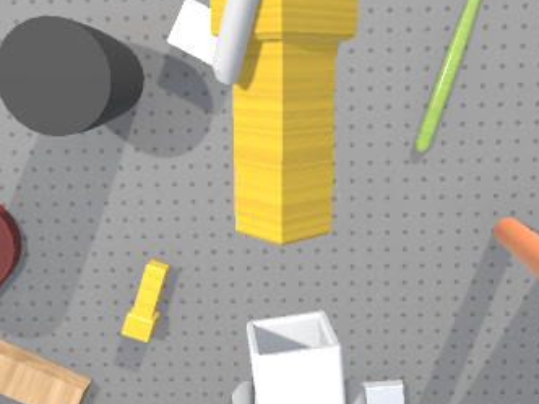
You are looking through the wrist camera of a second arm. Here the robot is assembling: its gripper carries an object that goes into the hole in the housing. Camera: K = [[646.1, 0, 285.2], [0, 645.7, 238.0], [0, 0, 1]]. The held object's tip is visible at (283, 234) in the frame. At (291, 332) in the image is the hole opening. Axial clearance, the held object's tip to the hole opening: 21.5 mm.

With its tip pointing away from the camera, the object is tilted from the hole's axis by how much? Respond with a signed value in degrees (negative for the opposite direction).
-3
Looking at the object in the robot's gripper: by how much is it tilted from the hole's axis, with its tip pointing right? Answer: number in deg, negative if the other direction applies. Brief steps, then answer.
Tip at (283, 234)
30 mm back along its center line: (283, 55)
If it were straight, that would be at (264, 56)
The difference has a component of 19.2 px right
At about 6.24 px/mm, that's 19.2 / 6.24 = 3.1 mm
Its rear end leans asin(3.1 / 30) = 6° that way, so its tip points left
Final answer: -6
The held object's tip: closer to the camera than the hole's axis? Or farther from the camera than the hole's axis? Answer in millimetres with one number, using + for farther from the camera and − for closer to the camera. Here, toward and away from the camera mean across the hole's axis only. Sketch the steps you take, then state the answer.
Tip at (283, 234), hole at (291, 332)
Gap along the axis ≈ 21.5 mm
Pushed straight in, it lands at (294, 344)
Its miss has a component of 11.8 px closer to the camera
Scale that way ≈ 2.47 px/mm
Offset = 11.8 / 2.47 = 4.8 mm
Final answer: -4.8
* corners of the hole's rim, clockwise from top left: (256, 323), (317, 314), (329, 342), (262, 353)
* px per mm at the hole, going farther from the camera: 2.4
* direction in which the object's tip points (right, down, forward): [0.00, 0.96, 0.27]
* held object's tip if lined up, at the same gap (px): (280, 226)
